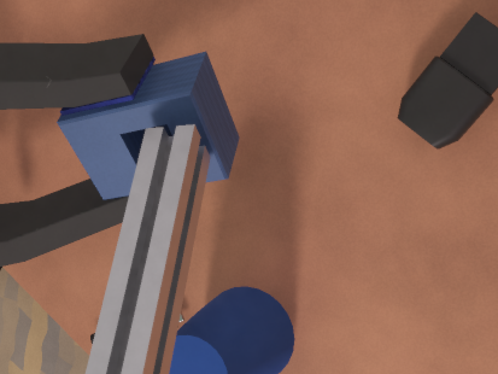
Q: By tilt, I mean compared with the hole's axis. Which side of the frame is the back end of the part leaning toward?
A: Right

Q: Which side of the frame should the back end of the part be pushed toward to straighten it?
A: Left

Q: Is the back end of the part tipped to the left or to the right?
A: right

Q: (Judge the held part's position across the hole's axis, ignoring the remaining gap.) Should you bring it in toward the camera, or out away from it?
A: Out away from it

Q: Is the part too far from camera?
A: No

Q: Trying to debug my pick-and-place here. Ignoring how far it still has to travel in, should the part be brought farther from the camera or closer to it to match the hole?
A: Farther

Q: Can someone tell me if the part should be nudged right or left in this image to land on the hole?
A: It should be nudged left.

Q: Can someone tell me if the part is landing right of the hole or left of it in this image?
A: It's landing right of it.

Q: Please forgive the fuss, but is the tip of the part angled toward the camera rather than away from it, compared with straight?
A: Yes

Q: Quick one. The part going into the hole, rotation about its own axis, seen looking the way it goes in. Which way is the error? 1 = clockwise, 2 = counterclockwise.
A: 1

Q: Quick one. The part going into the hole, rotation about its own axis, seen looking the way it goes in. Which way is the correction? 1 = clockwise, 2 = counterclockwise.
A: 2
